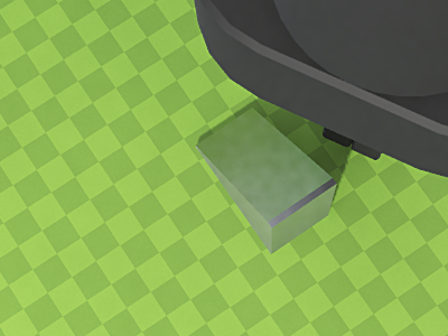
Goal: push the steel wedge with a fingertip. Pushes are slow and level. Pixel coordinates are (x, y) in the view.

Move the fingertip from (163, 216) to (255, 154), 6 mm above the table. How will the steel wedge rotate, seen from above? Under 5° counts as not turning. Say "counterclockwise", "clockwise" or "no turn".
clockwise
